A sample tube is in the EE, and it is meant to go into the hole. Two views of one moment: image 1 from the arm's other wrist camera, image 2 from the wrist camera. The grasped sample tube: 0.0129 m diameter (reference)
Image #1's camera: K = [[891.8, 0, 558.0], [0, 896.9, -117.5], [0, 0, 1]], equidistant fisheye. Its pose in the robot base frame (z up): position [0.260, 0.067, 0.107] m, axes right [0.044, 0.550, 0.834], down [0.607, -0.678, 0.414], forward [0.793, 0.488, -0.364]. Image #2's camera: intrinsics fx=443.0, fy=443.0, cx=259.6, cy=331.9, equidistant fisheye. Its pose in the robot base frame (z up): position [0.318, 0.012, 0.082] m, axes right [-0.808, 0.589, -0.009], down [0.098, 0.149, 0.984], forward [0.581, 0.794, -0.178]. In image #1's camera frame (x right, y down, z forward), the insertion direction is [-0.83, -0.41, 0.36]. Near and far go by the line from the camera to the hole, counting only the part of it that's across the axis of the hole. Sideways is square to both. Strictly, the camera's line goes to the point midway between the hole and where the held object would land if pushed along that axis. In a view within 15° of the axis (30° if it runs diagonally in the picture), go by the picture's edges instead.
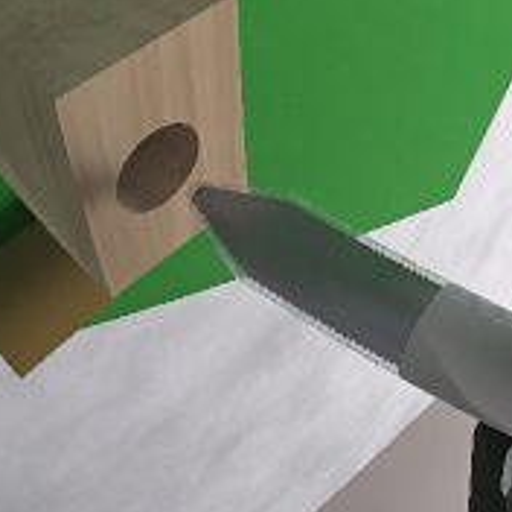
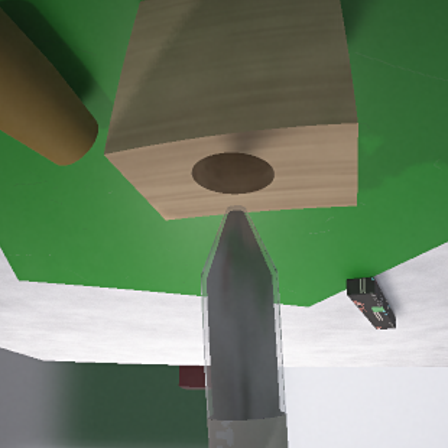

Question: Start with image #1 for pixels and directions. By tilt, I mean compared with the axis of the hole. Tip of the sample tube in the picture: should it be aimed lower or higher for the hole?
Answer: higher
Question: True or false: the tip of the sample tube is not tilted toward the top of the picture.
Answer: True
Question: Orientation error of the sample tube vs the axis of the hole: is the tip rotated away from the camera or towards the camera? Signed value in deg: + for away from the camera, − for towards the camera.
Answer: 0
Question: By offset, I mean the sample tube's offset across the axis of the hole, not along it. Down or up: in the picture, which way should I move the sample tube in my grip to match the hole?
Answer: down
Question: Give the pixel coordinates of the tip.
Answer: [194, 191]
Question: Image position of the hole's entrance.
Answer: [158, 169]
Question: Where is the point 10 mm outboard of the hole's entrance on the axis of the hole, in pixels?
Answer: [209, 214]
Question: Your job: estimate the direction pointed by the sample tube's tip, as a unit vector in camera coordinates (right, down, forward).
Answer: [-0.90, -0.33, 0.29]
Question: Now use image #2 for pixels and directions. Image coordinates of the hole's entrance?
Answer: [233, 174]
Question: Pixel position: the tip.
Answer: [236, 208]
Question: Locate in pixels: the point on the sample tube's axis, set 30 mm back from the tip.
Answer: [245, 385]
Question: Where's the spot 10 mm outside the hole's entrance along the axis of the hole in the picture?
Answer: [231, 226]
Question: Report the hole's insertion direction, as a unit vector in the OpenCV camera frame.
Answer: [0.01, -0.98, 0.18]
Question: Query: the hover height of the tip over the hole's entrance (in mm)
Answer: 6 mm
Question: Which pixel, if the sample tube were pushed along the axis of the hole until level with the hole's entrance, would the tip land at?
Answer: [237, 177]
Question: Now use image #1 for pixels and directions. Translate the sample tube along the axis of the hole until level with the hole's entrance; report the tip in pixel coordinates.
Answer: [163, 163]
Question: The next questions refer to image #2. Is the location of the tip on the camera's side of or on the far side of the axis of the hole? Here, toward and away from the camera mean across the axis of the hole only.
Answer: Far side
